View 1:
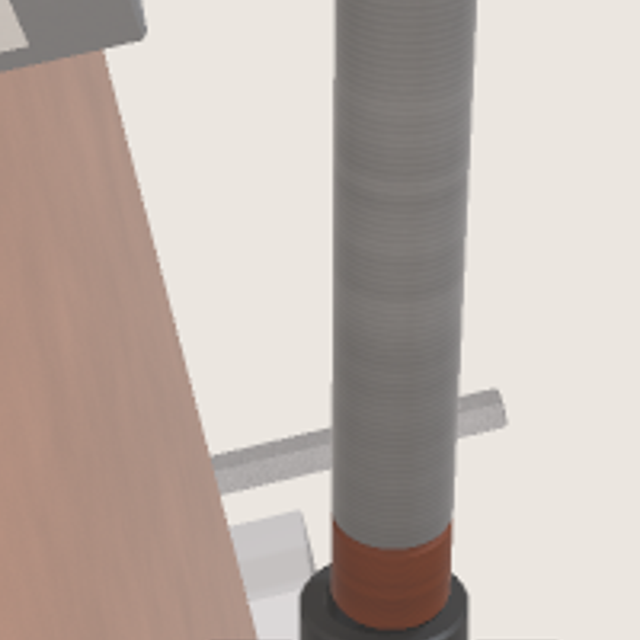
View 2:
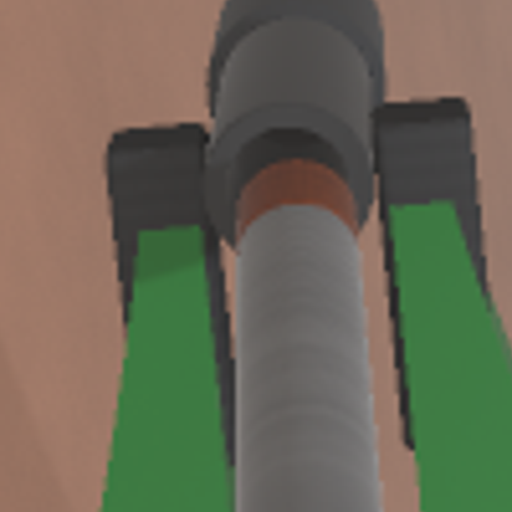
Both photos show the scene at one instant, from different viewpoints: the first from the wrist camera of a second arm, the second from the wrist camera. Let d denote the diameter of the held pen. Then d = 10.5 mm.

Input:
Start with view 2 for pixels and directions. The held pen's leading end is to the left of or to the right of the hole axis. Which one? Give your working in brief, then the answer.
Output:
Leading end at x=296, y=209, hole at x=288, y=186
Gap along the axis ≈ 1.6 mm
Pushed straight in, it lands at x=296, y=204
Its miss has a component of 9.6 px right
Scale that way ≈ 11.26 px/mm
Offset = 9.6 / 11.26 = 0.9 mm
Final answer: Right
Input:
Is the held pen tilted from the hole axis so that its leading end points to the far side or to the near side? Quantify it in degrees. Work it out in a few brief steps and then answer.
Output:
Leading end at x=296, y=209
50 mm back along its center line: x=308, y=506
If it were straight, that would be at x=283, y=399
The difference has a component of 109.1 px to the far side
At about 13.37 px/mm, that's 109.1 / 13.37 = 8.2 mm
Its back end leans asin(8.2 / 50) = 9° that way, so its leading end points to the near side
Final answer: 9° to the near side
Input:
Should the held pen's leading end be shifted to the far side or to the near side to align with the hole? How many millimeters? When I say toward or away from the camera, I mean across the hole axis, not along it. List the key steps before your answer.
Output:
View 2: leading end at x=296, y=209, hole at x=288, y=186
View 1: leading end at x=390, y=593, hole at x=384, y=597
Let g be the gap along the axis, d the offset away from view 2's camera, and s the offset to the right in view 2
s ≈ 0.9 mm
In view 2 it looks 2.0 mm out along the axis: 0.26 g + 0.97 d - 0.01 s = 2.0
In view 1 it looks 0.3 mm out along the axis: 0.82 g - 0.56 d - 0.1 s = 0.3
Solving: g = 1.6 mm, d = 1.6 mm
Final answer: 1.6 mm to the near side
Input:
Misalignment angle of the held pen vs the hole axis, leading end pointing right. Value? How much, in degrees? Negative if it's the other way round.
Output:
-3
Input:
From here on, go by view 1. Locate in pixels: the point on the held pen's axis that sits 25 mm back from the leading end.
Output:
x=396, y=365
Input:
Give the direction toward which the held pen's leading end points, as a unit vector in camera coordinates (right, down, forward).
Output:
[-0.02, 0.88, 0.47]
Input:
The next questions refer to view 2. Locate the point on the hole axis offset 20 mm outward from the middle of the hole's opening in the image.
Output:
x=283, y=250
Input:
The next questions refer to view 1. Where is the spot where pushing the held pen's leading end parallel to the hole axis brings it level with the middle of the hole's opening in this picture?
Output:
x=390, y=608
